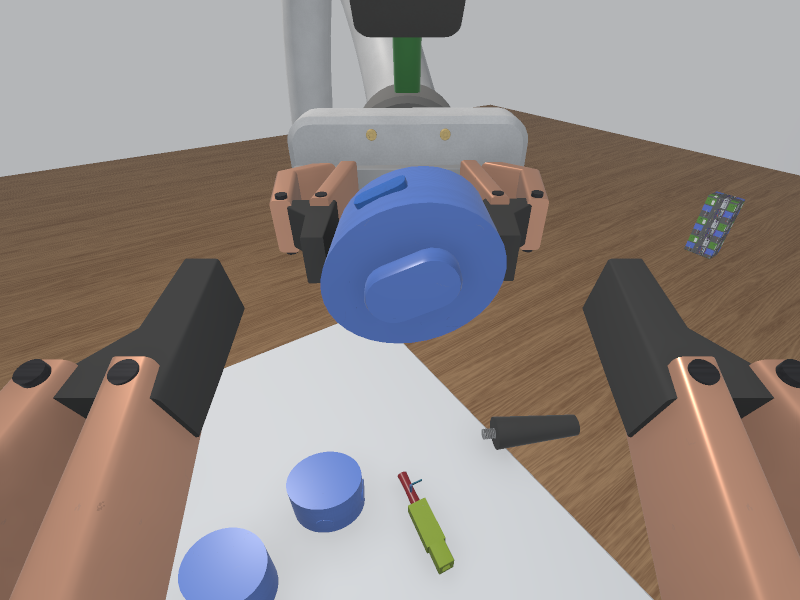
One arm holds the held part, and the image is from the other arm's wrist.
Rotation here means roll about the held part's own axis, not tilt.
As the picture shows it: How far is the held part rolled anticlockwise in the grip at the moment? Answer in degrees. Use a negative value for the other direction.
23.8
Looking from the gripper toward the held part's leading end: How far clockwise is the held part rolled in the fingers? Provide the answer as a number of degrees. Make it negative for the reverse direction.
23.8
